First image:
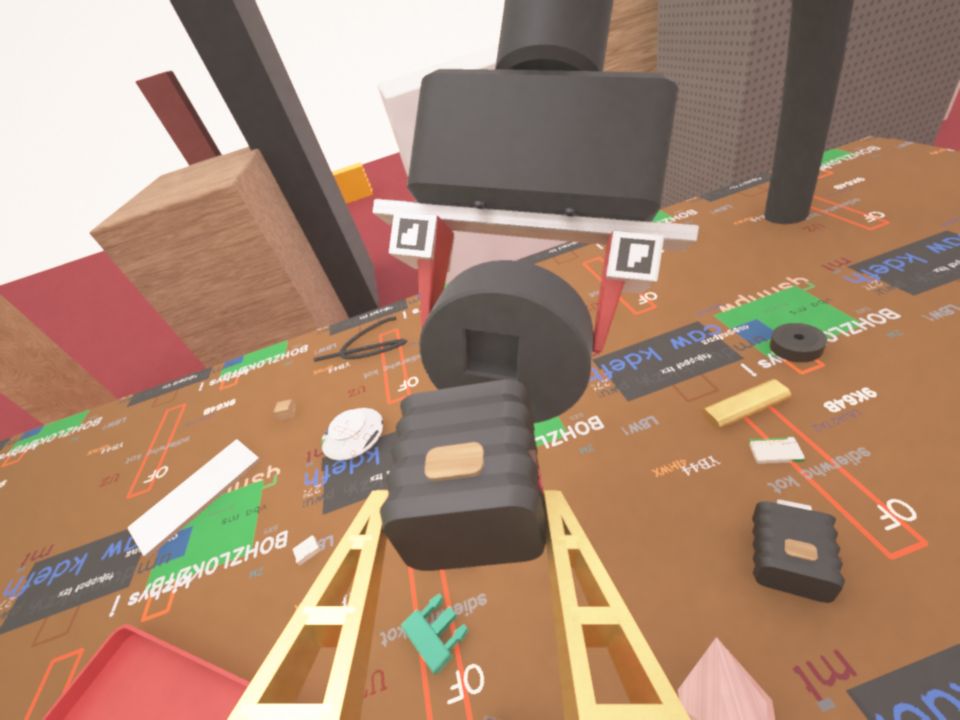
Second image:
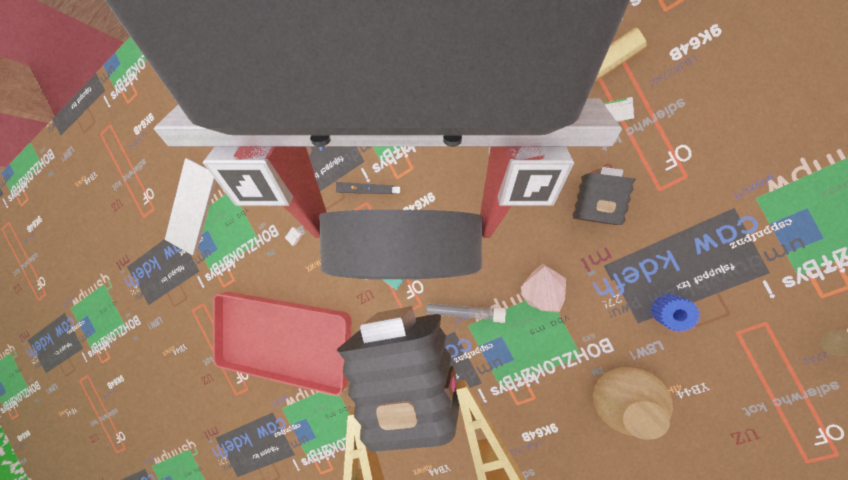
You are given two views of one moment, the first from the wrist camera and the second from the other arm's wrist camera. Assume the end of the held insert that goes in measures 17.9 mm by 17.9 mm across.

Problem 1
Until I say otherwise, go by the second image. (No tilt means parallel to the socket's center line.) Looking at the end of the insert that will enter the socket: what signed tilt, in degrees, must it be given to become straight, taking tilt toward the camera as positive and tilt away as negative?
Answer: 2°

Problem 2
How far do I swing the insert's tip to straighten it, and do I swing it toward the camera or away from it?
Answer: 2°, toward the camera

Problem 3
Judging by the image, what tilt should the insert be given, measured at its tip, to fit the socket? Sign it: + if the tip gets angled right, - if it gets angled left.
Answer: 13°

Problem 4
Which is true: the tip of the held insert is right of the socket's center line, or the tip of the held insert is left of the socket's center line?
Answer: left

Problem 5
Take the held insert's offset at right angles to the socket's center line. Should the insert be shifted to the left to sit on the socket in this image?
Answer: No

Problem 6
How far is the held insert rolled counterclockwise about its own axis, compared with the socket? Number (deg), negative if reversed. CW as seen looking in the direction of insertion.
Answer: 11

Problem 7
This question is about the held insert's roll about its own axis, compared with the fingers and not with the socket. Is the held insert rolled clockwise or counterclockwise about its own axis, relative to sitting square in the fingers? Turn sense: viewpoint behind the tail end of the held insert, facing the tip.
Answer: counterclockwise

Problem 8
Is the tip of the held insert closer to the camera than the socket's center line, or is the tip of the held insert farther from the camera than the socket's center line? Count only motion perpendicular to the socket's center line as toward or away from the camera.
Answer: farther

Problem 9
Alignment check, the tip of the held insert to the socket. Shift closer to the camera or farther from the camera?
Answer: closer
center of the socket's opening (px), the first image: [491, 355]
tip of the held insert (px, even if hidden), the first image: [469, 403]
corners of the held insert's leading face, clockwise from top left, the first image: [439, 390], [488, 382], [498, 416], [451, 423]
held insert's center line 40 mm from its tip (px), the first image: [466, 508]
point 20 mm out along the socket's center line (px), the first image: [478, 392]
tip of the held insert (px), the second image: [387, 314]
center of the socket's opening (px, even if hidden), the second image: [392, 270]
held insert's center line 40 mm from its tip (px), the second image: [409, 403]
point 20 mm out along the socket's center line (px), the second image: [393, 318]
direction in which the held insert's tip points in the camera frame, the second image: [-0.24, -0.97, -0.03]
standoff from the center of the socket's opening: 20 mm
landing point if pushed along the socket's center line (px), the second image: [387, 268]
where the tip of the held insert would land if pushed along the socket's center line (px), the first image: [482, 367]

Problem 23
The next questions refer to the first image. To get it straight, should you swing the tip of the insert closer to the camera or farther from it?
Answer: closer

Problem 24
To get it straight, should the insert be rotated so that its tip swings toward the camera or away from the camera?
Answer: Toward the camera
